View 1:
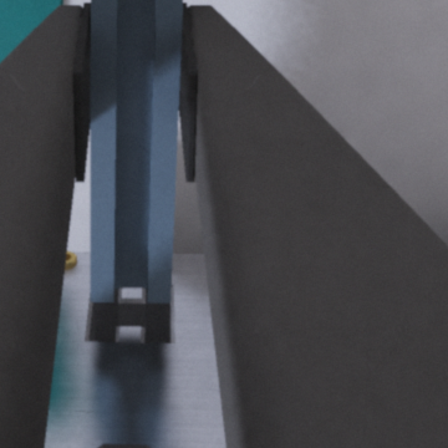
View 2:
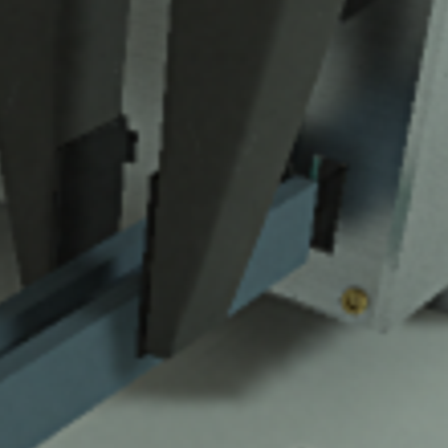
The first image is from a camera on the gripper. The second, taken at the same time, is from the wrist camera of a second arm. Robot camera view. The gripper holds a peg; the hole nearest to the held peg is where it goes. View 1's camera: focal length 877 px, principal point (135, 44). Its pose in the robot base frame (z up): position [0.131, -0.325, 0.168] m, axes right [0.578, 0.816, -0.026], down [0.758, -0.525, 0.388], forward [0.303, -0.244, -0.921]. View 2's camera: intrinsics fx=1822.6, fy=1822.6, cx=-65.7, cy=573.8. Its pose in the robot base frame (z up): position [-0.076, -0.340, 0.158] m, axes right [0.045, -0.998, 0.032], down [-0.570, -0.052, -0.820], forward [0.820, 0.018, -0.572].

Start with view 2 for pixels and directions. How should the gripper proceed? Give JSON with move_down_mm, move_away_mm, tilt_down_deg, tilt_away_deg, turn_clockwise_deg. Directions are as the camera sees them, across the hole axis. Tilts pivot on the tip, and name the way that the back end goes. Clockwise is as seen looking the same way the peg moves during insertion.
{"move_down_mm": 0.1, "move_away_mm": 0.1, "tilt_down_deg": 0, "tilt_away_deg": -2, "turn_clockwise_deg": 1}

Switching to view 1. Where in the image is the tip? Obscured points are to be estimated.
(130, 278)

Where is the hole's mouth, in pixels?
(131, 312)

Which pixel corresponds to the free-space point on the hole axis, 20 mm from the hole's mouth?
(130, 223)

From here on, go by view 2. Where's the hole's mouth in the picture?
(297, 197)

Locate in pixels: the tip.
(274, 211)

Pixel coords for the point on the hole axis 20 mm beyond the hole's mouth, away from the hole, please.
(238, 234)

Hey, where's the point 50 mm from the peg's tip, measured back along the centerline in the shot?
(105, 318)

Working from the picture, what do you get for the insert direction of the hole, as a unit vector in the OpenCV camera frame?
[0.61, -0.44, 0.66]

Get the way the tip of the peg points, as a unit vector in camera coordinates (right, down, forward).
[0.63, -0.45, 0.63]

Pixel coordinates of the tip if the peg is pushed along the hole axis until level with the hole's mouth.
(297, 197)

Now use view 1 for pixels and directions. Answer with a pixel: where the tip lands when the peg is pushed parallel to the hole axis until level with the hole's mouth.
(130, 312)
